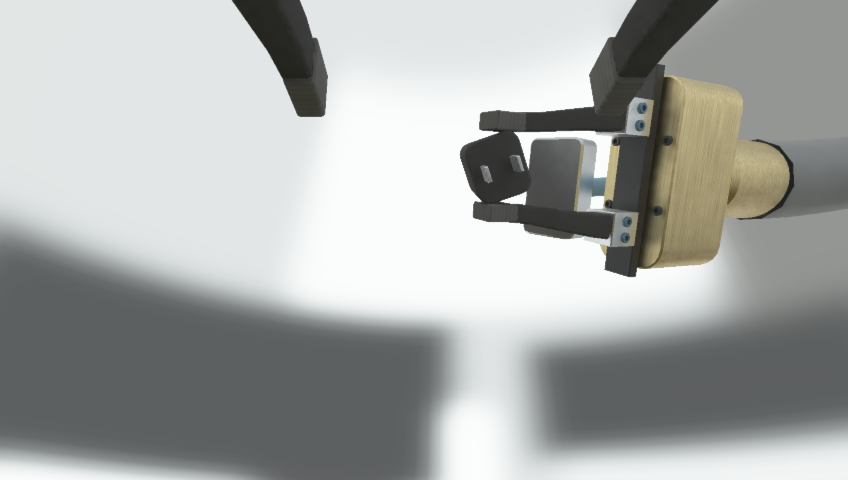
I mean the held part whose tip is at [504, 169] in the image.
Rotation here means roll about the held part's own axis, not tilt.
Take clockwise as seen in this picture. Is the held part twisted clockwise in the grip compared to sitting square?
No
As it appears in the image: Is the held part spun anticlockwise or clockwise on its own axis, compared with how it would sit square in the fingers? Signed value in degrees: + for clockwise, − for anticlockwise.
-22
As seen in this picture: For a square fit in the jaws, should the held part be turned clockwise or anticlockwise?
Clockwise
